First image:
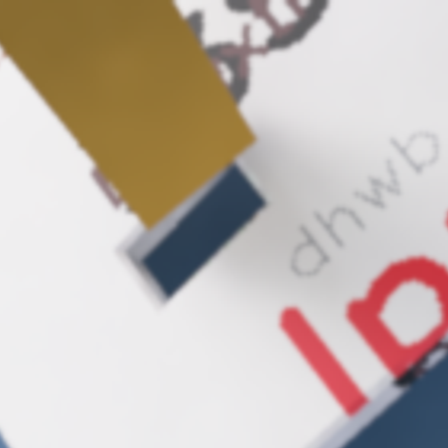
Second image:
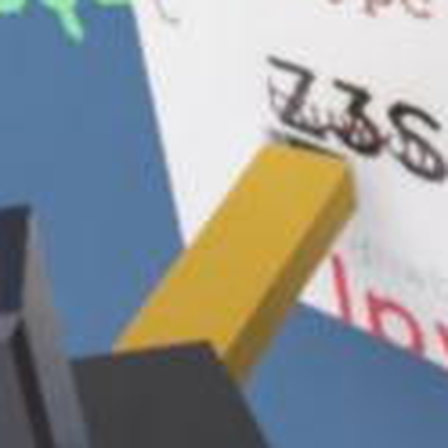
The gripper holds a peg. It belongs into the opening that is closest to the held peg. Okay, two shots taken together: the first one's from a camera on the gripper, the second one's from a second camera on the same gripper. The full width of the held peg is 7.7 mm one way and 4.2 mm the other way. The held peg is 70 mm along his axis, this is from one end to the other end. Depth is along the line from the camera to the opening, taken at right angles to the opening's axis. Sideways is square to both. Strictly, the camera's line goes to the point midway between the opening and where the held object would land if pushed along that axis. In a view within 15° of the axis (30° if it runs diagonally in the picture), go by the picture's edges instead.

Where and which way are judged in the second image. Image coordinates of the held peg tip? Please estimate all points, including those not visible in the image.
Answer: [313, 170]

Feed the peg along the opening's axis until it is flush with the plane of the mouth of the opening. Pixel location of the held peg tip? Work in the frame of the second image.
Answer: [327, 156]

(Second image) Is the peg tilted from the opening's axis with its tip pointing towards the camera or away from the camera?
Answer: away

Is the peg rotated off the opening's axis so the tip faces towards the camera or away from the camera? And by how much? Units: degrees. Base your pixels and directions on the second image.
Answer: away, 7°

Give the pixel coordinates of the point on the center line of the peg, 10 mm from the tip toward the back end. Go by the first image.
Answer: [122, 74]

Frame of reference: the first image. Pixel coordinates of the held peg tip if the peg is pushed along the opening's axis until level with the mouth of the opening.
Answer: [201, 175]

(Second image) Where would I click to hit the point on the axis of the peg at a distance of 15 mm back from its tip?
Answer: [224, 299]

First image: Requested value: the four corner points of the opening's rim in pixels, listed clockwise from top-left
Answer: [220, 144], [265, 201], [160, 305], [120, 249]

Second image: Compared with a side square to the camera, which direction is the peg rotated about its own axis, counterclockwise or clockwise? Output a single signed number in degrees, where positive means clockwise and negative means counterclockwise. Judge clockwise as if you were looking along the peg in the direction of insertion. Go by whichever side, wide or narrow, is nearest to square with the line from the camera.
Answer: -34

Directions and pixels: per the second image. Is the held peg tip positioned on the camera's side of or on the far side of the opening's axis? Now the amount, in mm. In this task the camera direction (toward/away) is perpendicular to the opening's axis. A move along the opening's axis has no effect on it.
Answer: camera's side, 2.9 mm

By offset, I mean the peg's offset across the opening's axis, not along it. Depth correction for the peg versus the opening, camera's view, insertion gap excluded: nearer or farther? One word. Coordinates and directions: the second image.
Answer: farther

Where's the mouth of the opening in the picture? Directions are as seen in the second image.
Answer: [308, 166]

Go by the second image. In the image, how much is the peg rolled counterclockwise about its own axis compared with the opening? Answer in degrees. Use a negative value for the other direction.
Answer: 0

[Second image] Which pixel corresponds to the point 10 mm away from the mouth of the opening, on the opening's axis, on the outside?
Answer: [232, 241]

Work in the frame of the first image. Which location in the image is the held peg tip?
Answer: [185, 164]

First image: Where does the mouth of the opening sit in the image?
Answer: [190, 226]

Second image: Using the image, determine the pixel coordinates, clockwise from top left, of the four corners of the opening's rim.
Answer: [264, 127], [345, 158], [354, 207], [273, 174]

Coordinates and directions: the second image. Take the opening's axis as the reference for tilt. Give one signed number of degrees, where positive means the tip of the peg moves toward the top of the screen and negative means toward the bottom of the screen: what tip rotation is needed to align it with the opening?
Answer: -8

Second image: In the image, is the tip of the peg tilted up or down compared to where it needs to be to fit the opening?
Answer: up
